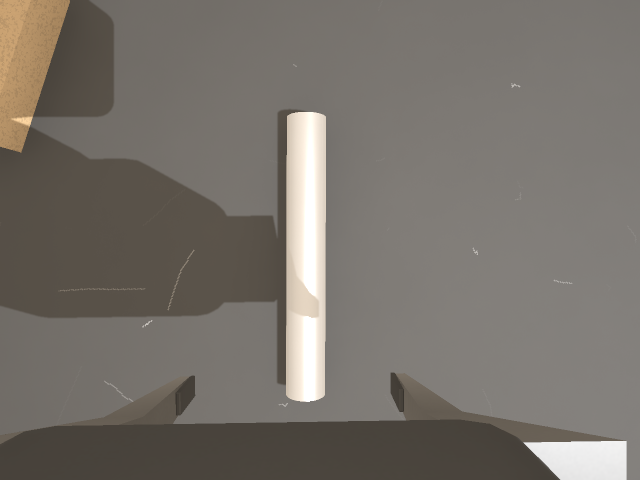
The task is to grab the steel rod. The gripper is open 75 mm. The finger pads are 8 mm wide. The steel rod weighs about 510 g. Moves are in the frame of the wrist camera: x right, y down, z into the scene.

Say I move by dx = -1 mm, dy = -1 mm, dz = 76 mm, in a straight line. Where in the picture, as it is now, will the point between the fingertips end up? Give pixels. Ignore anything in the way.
[300, 335]

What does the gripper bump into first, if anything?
Nothing

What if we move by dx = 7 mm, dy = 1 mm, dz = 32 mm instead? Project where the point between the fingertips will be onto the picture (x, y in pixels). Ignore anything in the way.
[311, 361]

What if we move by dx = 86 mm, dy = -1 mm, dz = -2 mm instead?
[517, 382]

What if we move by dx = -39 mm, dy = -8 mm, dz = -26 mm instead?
[165, 389]

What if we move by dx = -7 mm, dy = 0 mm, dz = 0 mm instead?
[274, 384]
